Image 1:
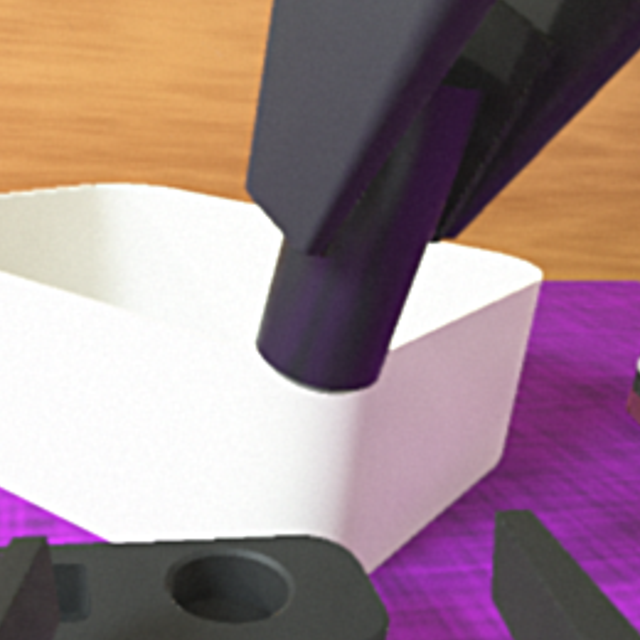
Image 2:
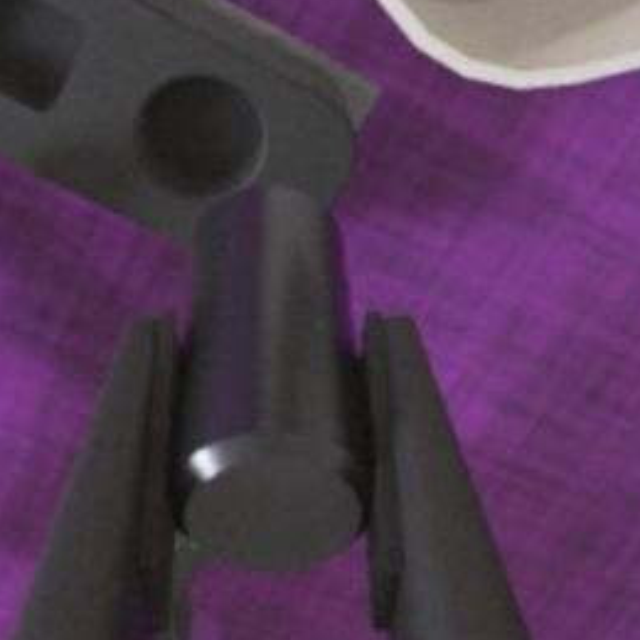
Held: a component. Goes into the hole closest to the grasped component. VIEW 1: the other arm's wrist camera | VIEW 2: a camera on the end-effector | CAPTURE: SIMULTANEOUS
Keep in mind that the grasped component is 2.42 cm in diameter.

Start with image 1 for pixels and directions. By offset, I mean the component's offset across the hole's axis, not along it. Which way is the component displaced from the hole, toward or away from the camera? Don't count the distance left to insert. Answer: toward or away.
away
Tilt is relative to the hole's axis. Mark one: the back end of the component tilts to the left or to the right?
right
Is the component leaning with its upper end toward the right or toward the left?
Its upper end is leaning toward the right.
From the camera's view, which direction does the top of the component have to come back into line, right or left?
Left
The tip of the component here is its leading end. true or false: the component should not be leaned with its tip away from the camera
true
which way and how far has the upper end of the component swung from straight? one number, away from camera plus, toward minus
-9°
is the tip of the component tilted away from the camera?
yes
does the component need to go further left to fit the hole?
yes
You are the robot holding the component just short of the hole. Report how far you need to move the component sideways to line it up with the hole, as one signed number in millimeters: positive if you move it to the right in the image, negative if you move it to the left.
-12.4 mm
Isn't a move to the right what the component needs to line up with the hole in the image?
No
